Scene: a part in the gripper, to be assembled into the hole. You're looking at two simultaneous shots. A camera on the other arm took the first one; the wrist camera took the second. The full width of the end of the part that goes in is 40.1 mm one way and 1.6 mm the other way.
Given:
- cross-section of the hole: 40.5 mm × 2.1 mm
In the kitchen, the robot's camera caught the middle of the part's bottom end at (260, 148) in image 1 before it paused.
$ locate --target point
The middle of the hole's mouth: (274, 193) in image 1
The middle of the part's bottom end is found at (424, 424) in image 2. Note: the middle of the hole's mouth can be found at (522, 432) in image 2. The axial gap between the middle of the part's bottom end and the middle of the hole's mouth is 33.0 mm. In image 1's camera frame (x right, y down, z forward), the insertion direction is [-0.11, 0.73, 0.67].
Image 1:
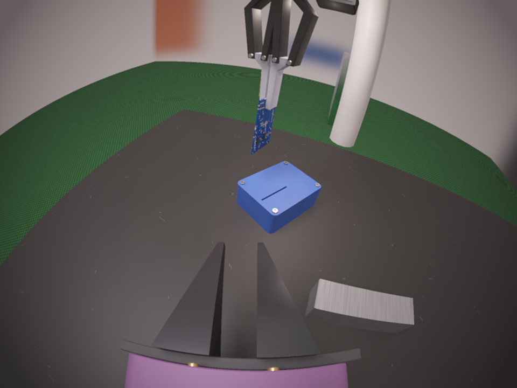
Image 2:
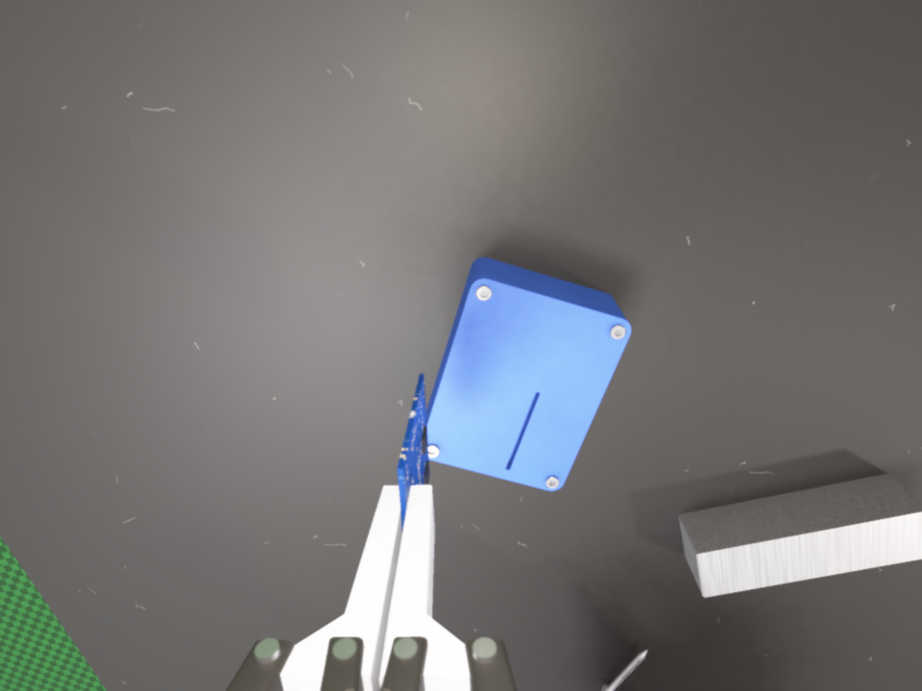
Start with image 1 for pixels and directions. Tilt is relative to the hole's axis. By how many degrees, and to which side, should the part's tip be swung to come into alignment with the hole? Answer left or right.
2 degrees, right
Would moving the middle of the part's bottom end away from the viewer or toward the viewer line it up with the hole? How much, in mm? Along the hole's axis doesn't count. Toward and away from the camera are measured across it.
37.3 mm toward
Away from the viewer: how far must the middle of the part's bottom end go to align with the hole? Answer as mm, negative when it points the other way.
-37.3
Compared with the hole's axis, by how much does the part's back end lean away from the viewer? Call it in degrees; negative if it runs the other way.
3
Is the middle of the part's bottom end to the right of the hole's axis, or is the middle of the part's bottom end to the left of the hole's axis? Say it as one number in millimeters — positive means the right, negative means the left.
-25.0
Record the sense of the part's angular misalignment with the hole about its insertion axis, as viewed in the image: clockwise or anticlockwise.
anticlockwise
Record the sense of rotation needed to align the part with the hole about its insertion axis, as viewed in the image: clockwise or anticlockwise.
clockwise
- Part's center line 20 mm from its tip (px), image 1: (263, 133)
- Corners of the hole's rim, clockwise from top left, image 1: (260, 199), (286, 186), (287, 187), (262, 200)
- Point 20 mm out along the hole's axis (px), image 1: (277, 179)
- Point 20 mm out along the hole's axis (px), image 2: (525, 458)
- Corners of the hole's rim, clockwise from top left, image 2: (535, 391), (540, 392), (509, 470), (505, 469)
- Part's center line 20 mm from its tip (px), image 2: (419, 452)
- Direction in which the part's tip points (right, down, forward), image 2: [0.02, -0.35, 0.94]
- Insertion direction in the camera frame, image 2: [0.02, -0.41, 0.91]
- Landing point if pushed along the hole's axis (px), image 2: (431, 383)
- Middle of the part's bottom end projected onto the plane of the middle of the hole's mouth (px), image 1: (257, 170)
